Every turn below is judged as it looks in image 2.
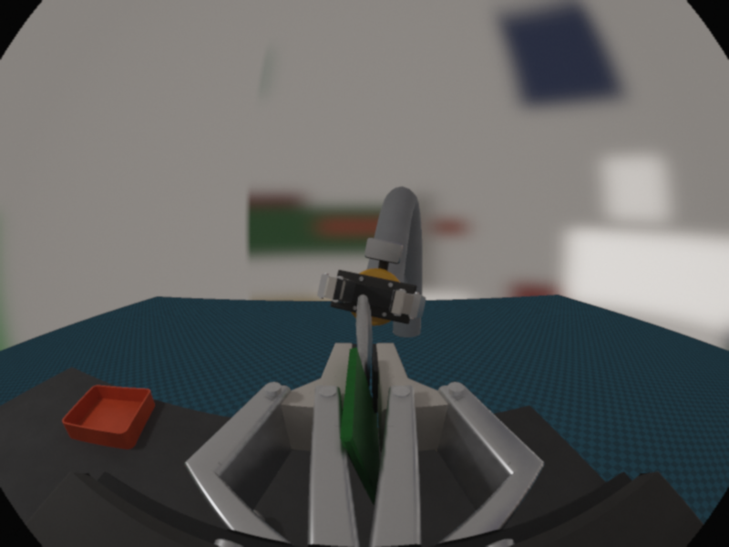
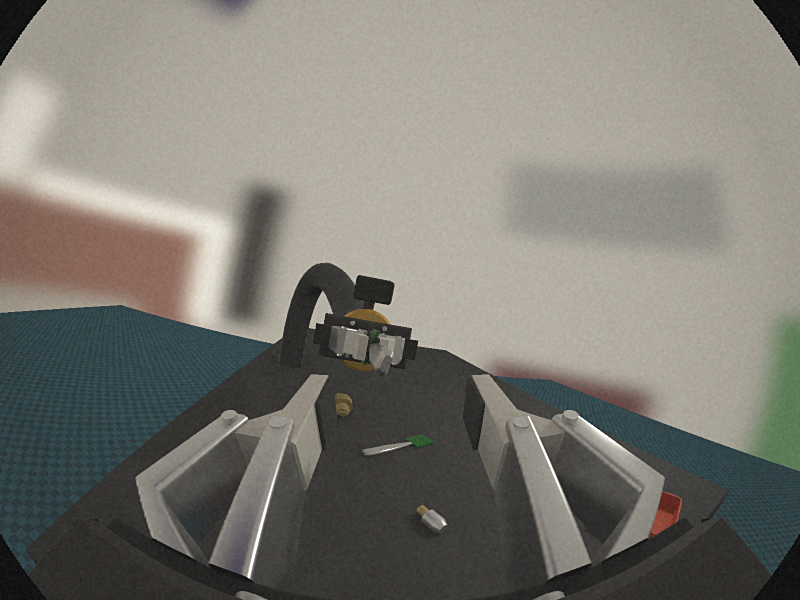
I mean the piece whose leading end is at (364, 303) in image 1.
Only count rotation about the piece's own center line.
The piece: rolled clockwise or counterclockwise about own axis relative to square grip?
clockwise
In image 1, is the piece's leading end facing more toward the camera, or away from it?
away
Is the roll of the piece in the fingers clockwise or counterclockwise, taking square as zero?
clockwise
